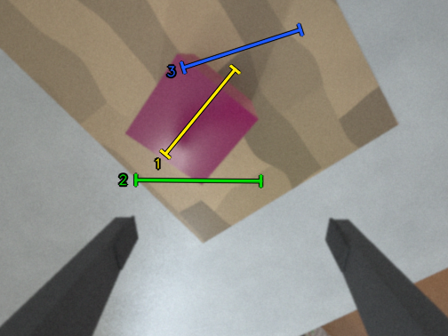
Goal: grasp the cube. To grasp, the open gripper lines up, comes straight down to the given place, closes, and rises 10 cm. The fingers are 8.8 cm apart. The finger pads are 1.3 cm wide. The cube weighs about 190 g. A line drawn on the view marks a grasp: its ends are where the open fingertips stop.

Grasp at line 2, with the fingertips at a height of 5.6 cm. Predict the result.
It slips out as the fingers close.
